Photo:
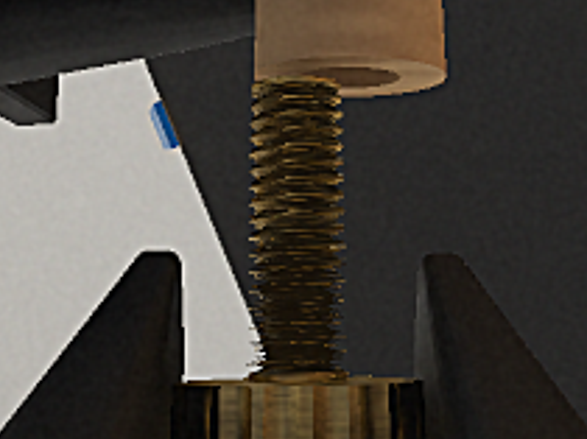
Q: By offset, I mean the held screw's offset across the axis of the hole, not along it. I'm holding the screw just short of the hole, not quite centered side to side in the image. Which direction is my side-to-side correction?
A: Rightward.
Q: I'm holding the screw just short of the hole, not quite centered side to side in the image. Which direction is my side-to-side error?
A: Leftward.
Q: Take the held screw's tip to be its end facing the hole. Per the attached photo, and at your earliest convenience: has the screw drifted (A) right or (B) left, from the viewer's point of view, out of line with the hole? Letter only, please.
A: B
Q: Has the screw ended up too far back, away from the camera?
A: No
